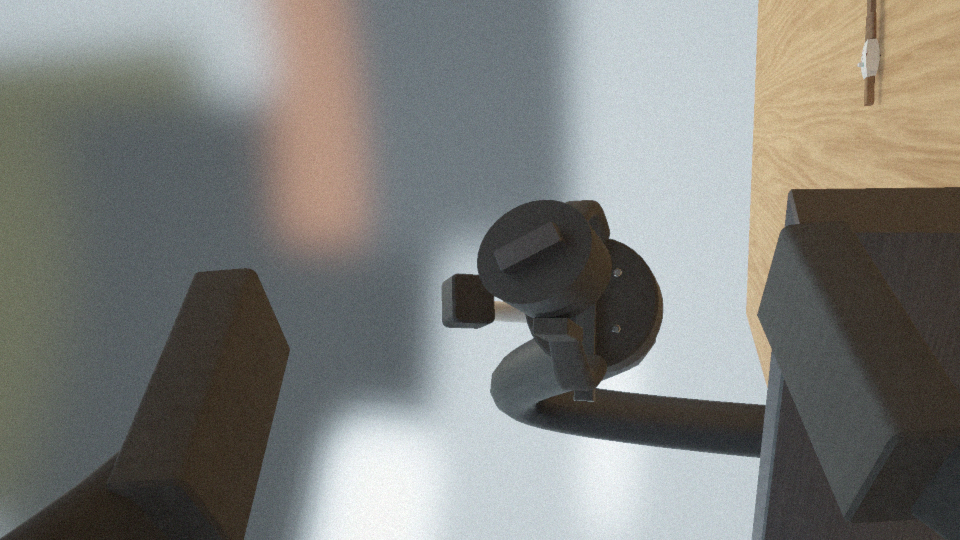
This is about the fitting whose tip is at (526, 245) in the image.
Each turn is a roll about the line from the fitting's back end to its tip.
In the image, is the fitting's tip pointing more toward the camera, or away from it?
toward

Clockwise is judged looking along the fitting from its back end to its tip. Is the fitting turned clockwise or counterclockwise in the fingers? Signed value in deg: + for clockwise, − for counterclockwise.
26
